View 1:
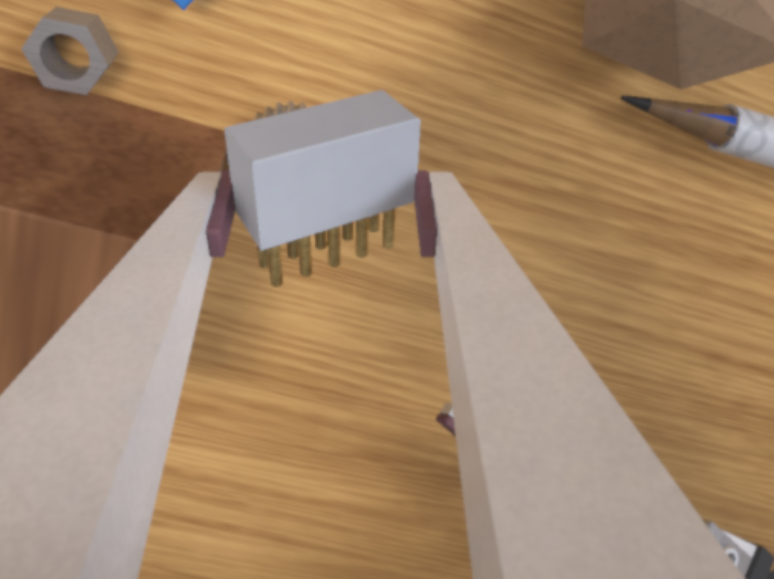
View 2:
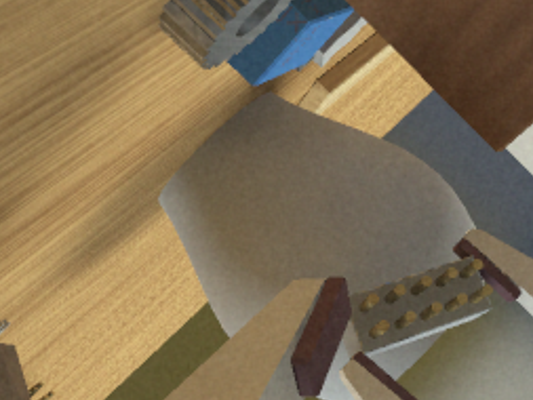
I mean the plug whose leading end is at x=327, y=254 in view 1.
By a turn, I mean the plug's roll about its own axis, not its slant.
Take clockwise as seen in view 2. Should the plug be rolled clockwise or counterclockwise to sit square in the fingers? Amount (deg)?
counterclockwise, 28°
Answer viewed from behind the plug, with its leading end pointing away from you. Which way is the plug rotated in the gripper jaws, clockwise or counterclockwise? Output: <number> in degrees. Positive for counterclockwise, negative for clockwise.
28
